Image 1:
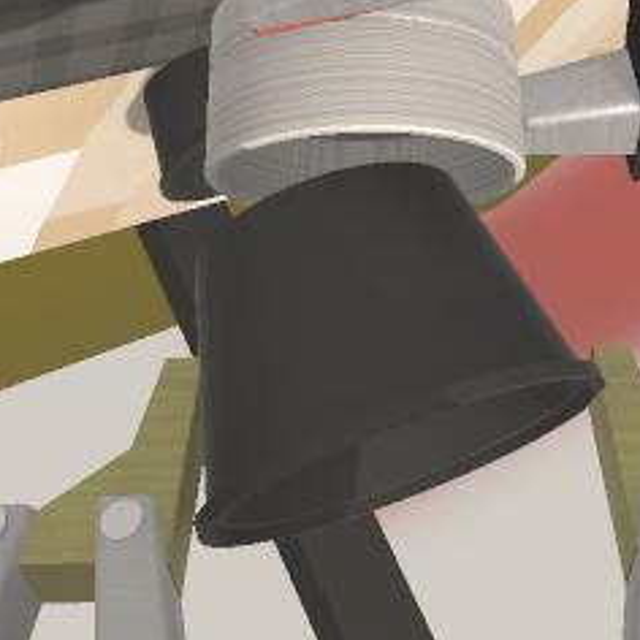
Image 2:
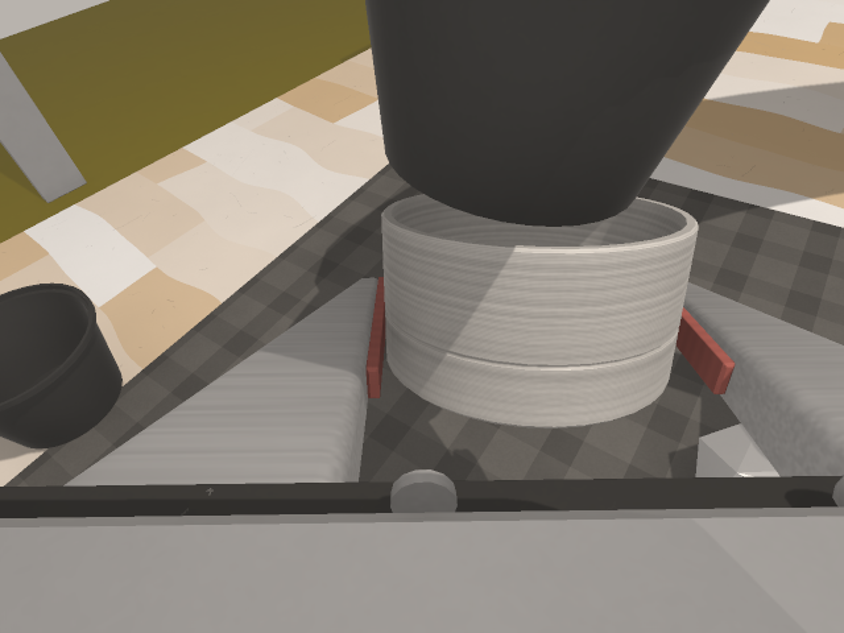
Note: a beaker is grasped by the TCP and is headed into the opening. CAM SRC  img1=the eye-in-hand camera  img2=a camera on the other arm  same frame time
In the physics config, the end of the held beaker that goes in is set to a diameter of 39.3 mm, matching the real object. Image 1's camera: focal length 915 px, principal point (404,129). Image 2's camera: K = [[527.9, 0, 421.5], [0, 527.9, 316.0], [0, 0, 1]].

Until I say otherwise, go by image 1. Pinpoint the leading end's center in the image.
(330,236)
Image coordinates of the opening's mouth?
(366,181)
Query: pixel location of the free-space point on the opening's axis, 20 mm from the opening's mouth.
(368,323)
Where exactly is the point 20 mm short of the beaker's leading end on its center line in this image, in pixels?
(375,367)
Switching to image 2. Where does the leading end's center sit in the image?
(510,157)
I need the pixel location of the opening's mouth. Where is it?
(531,210)
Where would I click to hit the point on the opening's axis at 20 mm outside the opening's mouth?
(542,63)
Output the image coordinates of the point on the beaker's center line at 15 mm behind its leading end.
(534,54)
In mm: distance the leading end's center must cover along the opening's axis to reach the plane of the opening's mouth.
7.1 mm
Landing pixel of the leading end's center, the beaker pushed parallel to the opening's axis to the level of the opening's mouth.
(508,203)
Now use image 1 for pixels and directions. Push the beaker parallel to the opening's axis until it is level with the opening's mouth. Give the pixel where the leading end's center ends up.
(330,189)
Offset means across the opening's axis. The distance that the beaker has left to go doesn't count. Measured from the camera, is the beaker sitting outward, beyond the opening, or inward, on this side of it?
Outward
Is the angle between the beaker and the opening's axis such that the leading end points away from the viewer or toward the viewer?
away
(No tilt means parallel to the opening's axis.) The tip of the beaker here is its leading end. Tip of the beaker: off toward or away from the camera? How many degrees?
Away, 11.2°
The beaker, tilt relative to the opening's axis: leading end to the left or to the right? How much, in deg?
17.6° left
